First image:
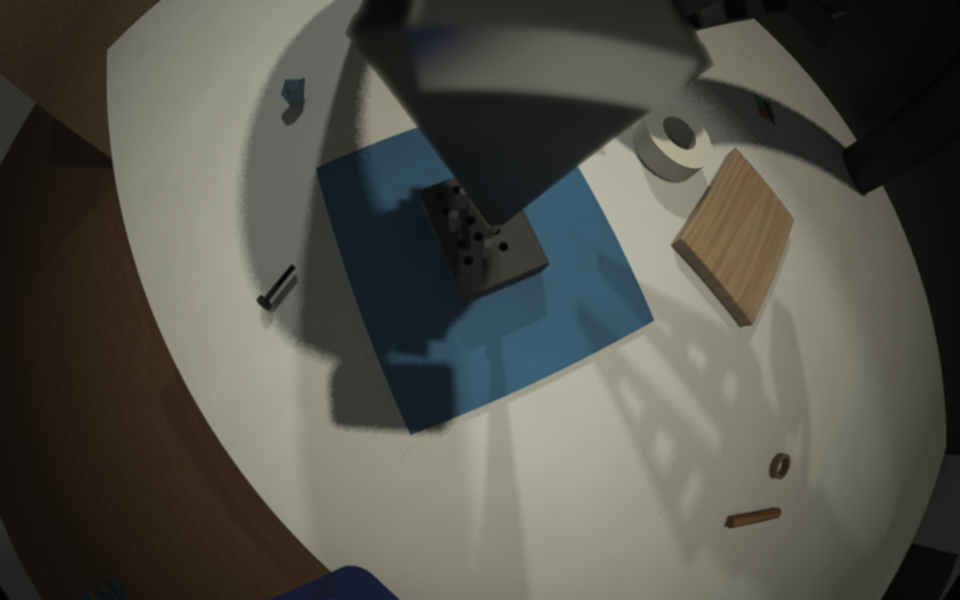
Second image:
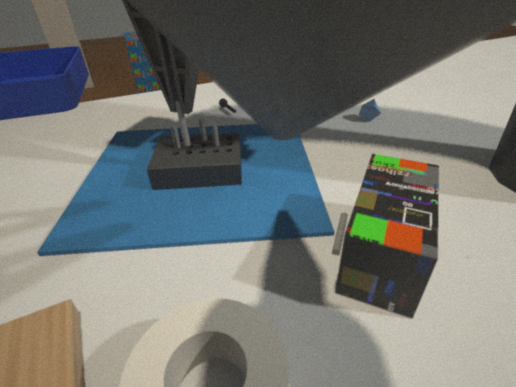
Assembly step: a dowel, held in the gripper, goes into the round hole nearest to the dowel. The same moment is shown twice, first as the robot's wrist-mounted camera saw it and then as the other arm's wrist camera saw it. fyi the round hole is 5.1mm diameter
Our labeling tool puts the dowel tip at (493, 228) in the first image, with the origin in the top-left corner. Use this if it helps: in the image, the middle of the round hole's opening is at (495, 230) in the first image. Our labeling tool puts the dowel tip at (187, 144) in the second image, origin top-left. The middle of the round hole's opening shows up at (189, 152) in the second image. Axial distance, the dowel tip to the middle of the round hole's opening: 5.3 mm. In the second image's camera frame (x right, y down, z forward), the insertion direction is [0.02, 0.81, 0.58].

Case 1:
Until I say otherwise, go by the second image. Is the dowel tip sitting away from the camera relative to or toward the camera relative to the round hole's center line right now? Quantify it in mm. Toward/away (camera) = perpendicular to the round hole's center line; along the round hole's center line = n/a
2 mm away
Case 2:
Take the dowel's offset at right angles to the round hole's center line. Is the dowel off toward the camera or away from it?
away
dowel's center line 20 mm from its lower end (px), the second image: (181, 118)
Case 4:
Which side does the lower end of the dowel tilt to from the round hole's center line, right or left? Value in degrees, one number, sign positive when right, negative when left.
2
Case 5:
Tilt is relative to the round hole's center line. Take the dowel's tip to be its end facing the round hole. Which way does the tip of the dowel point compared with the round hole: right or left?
Right
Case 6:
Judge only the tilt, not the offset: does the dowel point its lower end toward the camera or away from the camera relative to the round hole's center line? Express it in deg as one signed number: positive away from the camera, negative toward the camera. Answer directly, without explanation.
-1
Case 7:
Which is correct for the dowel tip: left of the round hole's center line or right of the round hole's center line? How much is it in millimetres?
0 mm
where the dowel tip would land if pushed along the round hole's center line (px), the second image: (188, 151)
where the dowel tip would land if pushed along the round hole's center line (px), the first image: (492, 232)
